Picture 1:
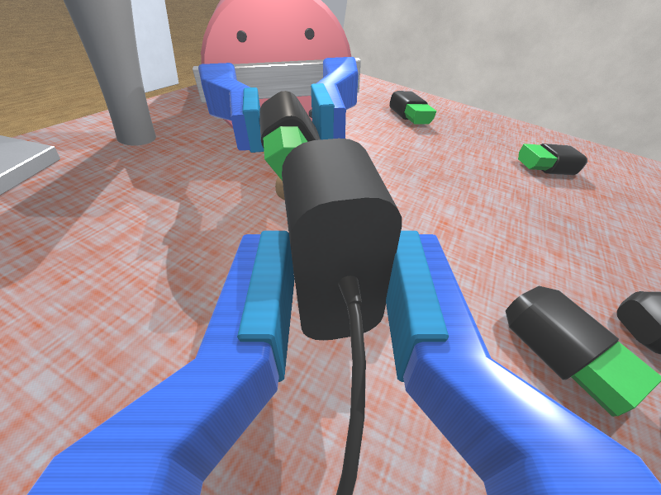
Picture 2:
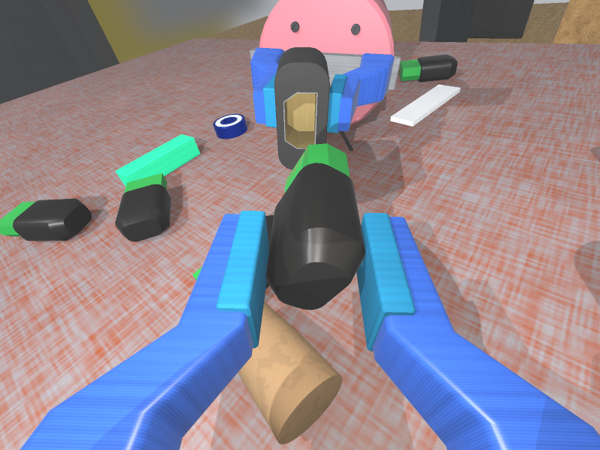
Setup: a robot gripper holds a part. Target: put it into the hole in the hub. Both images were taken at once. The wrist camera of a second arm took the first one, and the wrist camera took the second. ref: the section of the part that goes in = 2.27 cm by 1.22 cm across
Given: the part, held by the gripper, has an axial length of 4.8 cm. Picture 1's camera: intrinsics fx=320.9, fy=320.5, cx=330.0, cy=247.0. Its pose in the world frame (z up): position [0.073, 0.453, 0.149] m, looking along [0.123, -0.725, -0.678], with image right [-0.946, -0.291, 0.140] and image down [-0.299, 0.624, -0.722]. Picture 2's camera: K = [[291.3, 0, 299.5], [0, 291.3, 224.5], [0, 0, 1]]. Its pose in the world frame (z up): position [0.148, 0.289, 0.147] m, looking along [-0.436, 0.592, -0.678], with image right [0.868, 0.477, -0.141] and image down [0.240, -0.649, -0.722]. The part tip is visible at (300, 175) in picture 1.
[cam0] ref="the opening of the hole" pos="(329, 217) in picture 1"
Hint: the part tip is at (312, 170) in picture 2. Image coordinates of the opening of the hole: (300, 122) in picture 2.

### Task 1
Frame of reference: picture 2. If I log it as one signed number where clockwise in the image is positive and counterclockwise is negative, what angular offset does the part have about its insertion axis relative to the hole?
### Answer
29°
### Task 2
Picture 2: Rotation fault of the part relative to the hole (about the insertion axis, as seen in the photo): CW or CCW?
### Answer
CW
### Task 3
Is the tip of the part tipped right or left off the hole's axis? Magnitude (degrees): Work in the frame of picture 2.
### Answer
0°
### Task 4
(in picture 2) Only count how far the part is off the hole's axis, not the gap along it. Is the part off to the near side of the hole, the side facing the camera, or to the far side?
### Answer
far
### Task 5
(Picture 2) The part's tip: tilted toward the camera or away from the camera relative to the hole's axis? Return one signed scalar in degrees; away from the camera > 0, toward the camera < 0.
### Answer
0
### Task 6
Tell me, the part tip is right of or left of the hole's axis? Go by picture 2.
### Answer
right
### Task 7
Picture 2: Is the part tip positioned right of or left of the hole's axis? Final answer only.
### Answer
right
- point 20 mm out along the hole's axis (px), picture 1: (317, 176)
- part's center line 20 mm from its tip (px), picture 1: (294, 148)
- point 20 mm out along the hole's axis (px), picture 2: (299, 147)
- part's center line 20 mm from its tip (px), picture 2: (312, 208)
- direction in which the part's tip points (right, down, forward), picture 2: [0.03, -0.69, 0.72]
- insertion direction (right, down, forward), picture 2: [0.02, -0.69, 0.72]
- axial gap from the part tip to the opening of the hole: 28.5 mm
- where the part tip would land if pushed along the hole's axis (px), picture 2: (311, 132)
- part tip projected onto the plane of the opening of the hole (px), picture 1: (312, 231)
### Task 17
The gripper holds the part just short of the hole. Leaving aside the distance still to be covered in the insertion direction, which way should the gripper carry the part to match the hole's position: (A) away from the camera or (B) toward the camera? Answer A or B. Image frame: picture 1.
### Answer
B
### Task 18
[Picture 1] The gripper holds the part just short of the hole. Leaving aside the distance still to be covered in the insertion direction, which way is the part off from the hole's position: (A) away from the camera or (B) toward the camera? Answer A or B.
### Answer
A
